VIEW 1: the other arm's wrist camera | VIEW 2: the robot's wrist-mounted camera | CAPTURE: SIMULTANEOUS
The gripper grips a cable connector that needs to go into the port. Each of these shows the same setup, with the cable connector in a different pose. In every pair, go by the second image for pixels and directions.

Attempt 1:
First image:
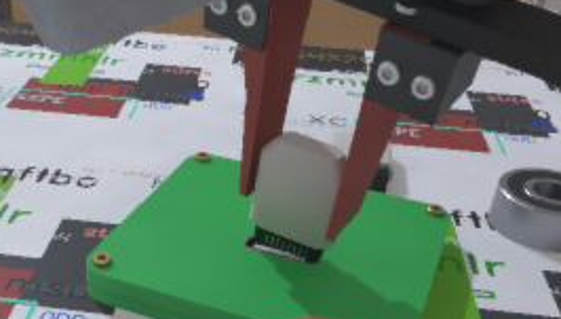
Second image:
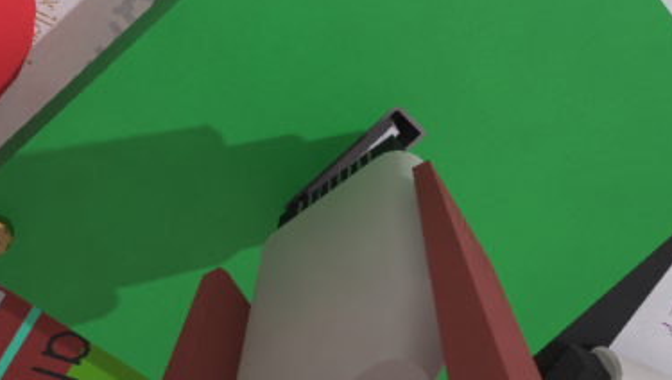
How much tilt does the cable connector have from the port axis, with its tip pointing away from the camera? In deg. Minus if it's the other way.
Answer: +6

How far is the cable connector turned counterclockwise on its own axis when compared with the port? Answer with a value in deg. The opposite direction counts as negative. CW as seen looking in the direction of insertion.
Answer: -3

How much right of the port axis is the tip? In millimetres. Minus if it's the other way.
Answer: -2.0

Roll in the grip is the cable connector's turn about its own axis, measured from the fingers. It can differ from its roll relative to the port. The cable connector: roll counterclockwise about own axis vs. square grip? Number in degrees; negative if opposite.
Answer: +9

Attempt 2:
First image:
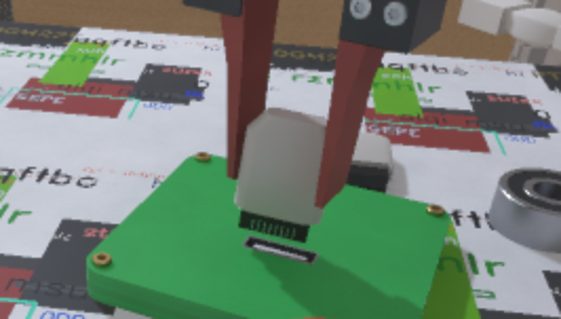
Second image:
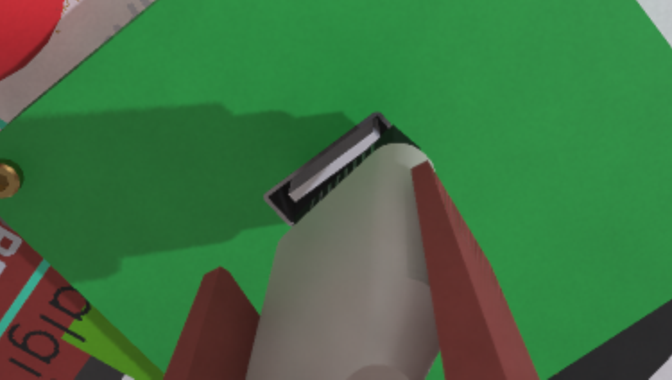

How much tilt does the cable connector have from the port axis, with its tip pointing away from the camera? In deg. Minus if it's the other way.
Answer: -3

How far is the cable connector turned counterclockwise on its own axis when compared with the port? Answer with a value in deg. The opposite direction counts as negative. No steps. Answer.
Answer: +8

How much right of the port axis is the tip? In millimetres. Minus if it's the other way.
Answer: +3.3

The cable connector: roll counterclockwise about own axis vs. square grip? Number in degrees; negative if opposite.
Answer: +18

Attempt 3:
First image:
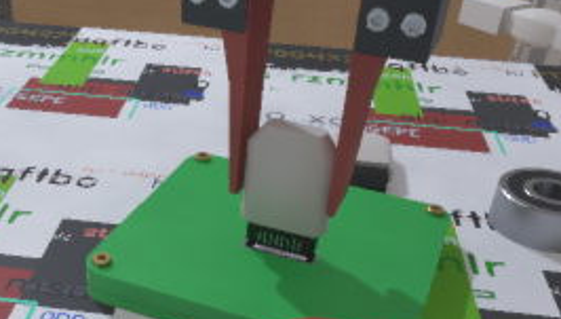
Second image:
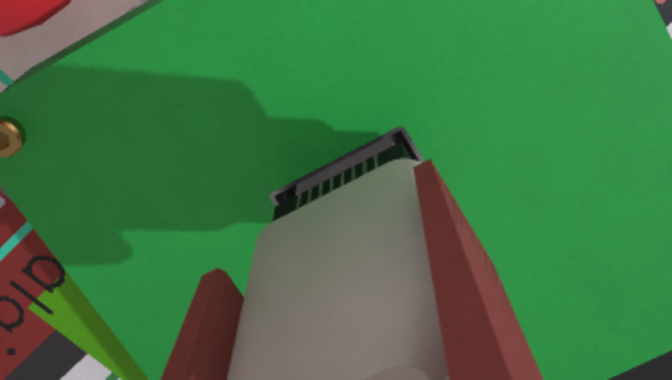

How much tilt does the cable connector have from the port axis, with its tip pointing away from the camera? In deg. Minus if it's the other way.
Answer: 0

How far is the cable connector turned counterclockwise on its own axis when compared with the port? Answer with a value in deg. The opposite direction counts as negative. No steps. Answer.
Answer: 0

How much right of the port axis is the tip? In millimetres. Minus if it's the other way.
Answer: 0.0

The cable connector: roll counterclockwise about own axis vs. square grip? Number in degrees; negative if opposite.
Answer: 0

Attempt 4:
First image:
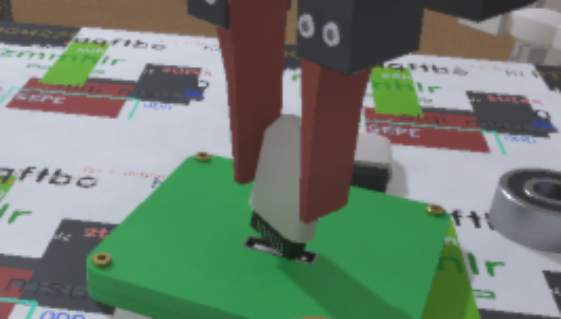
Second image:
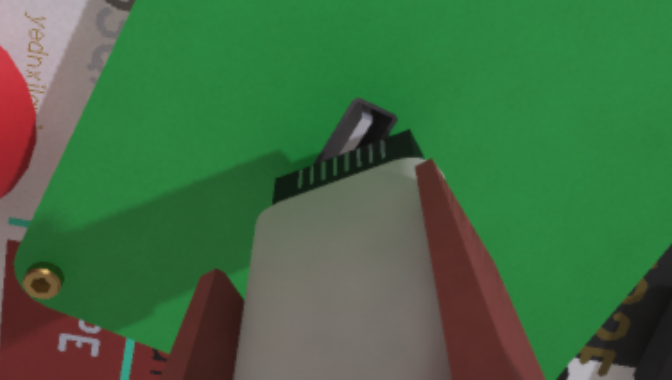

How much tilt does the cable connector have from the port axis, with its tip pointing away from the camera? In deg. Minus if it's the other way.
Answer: -6

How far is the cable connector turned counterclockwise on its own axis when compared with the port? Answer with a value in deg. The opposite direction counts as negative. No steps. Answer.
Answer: -37

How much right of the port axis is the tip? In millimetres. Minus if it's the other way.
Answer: +1.3

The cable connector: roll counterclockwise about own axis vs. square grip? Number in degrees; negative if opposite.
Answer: -4
